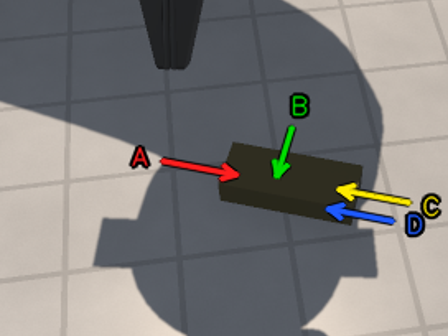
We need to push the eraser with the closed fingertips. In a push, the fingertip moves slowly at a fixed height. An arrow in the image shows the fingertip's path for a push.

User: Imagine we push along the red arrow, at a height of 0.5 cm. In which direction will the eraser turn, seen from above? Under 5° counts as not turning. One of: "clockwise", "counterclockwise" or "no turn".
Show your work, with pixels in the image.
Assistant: The push goes from (163, 161) to (235, 174).
In the image, it goes mostly right.
The center of mass is at (291, 183).
The push's line passes through the center of mass.
Pushing right, through the center of mass, slides it with almost no turn.
Answer: no turn
